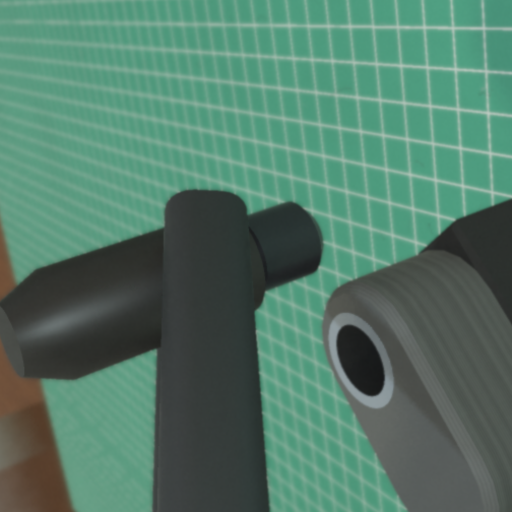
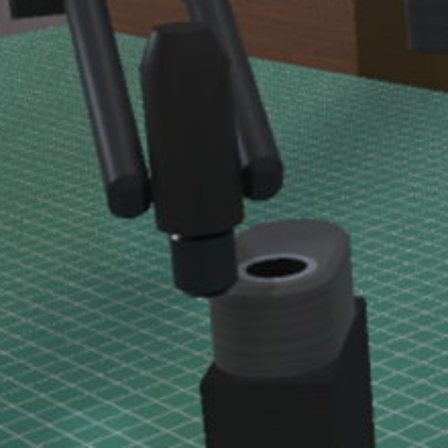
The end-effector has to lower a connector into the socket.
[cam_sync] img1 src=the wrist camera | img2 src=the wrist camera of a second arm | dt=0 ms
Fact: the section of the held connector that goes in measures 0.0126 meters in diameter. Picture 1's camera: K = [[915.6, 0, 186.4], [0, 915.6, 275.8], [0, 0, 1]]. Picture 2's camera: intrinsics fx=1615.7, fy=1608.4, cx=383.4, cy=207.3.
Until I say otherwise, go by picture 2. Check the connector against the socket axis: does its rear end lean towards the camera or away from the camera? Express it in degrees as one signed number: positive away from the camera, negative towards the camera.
0.0

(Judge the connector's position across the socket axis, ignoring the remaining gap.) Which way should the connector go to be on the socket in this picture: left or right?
right

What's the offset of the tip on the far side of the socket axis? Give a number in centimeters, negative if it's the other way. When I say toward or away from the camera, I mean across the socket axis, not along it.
-1.81

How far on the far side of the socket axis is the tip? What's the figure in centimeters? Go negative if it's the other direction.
-1.81
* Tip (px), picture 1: (307, 235)
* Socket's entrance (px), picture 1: (359, 360)
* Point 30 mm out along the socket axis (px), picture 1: (206, 427)
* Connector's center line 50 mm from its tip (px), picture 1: (21, 336)
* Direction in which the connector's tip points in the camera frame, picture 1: [0.87, -0.31, 0.39]
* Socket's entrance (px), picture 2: (276, 267)
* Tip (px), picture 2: (207, 290)
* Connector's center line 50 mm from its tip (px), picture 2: (182, 36)
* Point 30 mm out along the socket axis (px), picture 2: (264, 127)
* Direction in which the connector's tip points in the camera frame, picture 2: [0.06, 0.95, 0.30]
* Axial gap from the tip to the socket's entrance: 0.30 cm
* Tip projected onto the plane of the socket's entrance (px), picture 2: (208, 304)
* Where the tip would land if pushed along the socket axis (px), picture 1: (322, 229)

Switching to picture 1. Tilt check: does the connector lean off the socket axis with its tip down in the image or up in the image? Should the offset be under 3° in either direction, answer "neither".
neither

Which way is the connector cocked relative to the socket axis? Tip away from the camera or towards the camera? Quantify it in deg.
0.0°
